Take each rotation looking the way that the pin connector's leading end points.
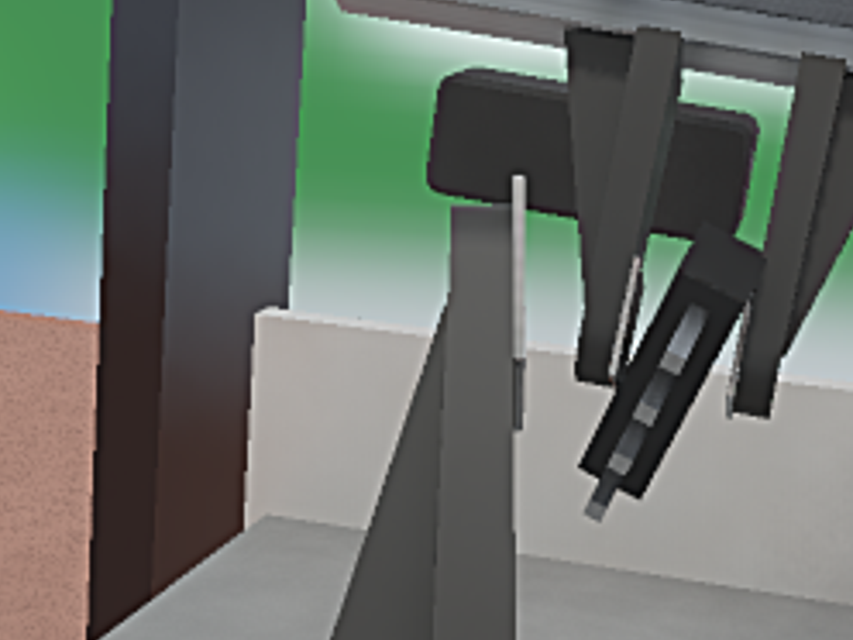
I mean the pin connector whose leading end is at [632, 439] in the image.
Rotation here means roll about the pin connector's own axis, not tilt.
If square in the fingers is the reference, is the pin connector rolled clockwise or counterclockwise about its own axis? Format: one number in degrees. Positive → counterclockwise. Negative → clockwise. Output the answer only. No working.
16

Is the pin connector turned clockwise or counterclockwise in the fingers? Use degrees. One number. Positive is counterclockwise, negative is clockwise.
16
